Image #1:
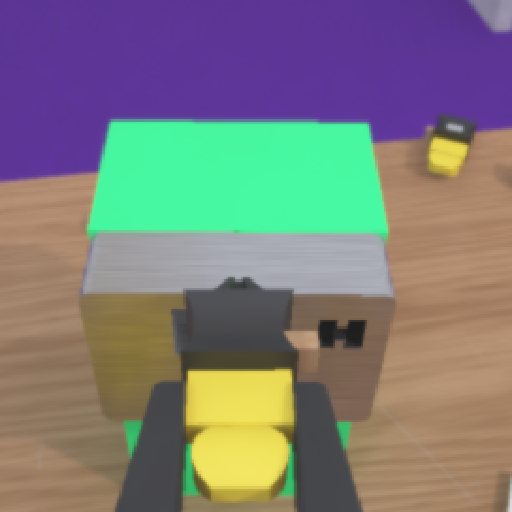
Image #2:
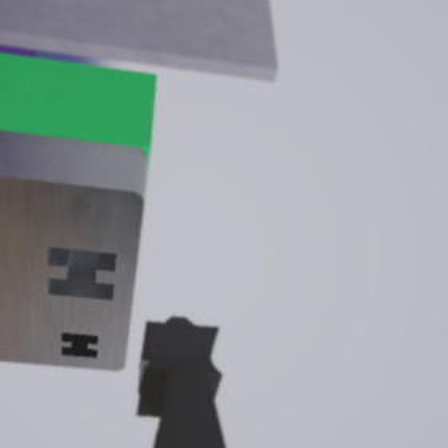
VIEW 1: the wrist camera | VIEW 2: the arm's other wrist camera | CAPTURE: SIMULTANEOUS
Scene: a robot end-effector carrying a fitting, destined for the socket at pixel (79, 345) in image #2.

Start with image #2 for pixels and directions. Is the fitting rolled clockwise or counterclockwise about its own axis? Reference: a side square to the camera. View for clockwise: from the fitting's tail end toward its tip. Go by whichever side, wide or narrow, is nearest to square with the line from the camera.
Clockwise
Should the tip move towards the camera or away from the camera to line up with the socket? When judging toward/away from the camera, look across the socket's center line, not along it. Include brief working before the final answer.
Image #2: tip at (177, 321), socket at (79, 345)
Image #1: tip at (238, 283), socket at (340, 334)
Let g be the gap along the axis, d the offset away from image #2's camera, and s the offset to the right in image #2
s ≈ 26.3 mm
In image #2 it looks -9.8 mm out along the axis: 0.79 g + 0.61 d - 0.06 s = -9.8
In image #1 it looks -18.8 mm across the axis (right is positive): 0.99 d + 0.15 s = -18.8
Solving: g = 7.3 mm, d = -23.0 mm
Answer: Away
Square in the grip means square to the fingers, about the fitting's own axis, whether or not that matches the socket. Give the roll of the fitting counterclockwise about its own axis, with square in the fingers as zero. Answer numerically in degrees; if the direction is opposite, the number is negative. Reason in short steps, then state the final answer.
Across its tip, its midline runs from (170, 320) to (184, 321)
Square in the fingers, that would run from (170, 320) to (184, 321)
So it's rolled about 0°
Answer: 0
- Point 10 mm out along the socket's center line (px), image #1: (344, 371)
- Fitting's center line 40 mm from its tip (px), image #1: (240, 475)
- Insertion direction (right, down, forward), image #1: [0.00, -0.68, 0.73]
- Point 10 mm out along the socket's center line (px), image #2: (74, 373)
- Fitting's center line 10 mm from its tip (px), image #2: (177, 352)
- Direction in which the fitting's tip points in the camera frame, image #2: [-0.01, -0.69, 0.72]
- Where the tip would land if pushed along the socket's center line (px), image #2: (178, 300)
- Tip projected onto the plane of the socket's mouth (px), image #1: (238, 256)
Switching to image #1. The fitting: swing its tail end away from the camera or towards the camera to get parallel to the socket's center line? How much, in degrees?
Away, 1 degree
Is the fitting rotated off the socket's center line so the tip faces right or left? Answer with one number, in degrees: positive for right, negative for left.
-1
